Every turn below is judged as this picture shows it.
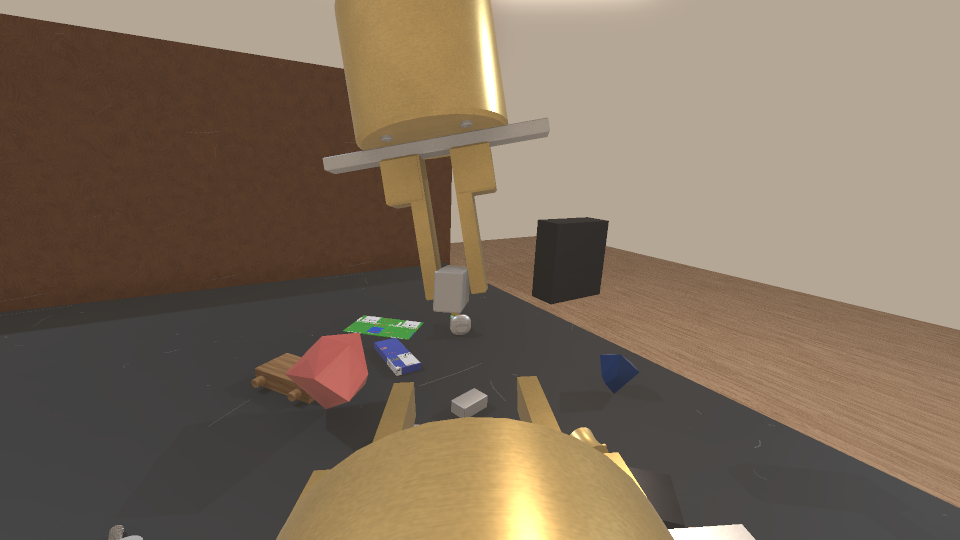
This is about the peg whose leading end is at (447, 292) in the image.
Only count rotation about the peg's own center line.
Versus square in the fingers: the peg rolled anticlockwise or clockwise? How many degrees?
Clockwise, 12 deg
